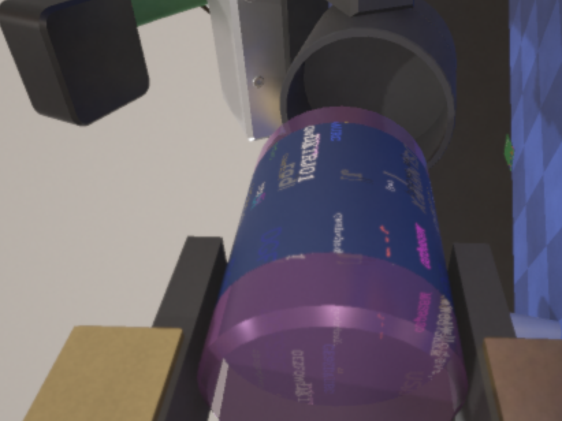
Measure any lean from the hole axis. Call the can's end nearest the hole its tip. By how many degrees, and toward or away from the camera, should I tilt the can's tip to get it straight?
2 degrees, toward the camera.

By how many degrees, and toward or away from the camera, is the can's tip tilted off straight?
2 degrees, away from the camera.

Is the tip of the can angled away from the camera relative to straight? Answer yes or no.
yes

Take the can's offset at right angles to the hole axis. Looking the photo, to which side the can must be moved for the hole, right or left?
Right

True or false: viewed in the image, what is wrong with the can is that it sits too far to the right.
False

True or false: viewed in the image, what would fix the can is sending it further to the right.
True

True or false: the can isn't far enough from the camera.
False

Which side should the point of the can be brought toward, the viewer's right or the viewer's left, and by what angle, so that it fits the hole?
The viewer's right, 8°

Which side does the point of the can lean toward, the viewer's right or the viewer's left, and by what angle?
The viewer's left, 8°
